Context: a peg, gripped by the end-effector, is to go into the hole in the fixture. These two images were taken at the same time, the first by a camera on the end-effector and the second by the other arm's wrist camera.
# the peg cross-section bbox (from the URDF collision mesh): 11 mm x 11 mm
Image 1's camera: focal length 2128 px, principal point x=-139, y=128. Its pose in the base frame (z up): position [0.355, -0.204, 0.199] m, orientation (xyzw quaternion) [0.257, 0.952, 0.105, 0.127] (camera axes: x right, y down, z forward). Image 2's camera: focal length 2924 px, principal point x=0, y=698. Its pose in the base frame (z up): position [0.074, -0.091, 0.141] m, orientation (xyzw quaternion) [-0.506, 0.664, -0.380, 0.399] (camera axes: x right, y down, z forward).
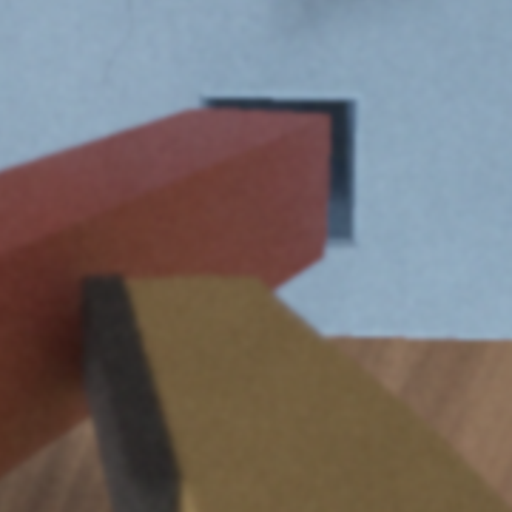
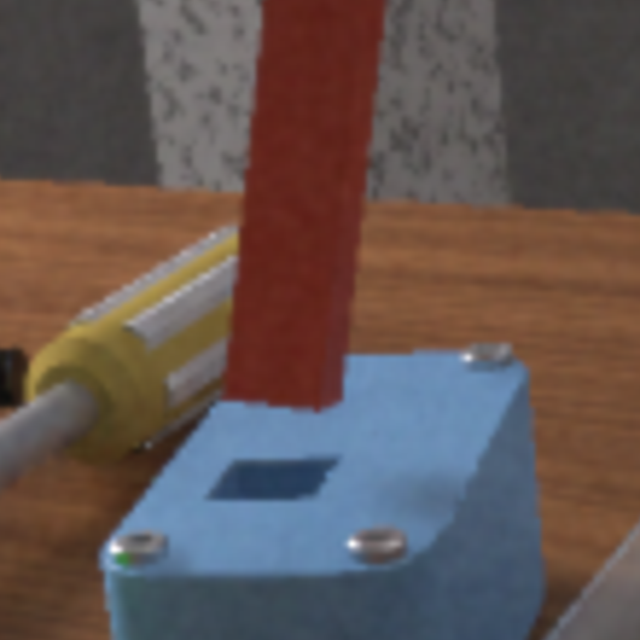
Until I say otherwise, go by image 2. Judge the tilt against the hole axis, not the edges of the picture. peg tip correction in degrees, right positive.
13
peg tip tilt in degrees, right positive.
-13
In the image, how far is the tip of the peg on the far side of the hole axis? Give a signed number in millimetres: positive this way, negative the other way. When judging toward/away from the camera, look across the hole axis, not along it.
1.2
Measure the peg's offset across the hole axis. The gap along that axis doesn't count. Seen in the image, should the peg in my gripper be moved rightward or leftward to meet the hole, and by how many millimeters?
Leftward, 2.0 mm
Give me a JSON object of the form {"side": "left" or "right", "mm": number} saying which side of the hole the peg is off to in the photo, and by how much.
{"side": "right", "mm": 2.0}
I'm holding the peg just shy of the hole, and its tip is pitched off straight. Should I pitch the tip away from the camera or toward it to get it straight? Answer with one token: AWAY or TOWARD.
AWAY
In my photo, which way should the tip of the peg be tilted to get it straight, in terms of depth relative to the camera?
Away from the camera
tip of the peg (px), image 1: x=257, y=181
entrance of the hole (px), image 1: x=280, y=170
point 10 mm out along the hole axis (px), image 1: x=279, y=207
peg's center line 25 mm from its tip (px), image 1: x=160, y=228
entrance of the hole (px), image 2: x=273, y=478
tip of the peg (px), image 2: x=282, y=401
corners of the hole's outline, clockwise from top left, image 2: x=235, y=461, x=337, y=458, x=312, y=497, x=208, y=499
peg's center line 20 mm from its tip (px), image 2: x=301, y=221
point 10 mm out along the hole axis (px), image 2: x=263, y=394
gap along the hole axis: 8.5 mm
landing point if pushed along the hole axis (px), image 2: x=290, y=473
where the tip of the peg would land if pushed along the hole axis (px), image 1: x=258, y=151
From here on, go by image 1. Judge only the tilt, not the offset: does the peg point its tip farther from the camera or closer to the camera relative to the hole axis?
farther
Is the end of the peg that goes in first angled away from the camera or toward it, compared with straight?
away
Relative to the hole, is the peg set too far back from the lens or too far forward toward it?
Too far forward toward the lens, 1.5 mm.
